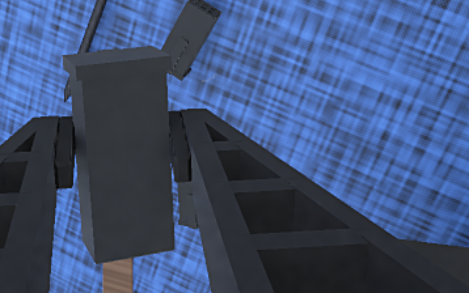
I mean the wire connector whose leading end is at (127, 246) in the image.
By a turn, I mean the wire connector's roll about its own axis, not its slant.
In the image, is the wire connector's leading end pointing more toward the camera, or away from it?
away
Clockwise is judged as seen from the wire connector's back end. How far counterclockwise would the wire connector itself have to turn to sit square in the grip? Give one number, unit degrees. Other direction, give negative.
-14
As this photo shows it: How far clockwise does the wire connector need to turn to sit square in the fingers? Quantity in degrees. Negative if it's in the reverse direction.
14
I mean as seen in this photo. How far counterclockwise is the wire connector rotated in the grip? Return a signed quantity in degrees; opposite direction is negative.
14
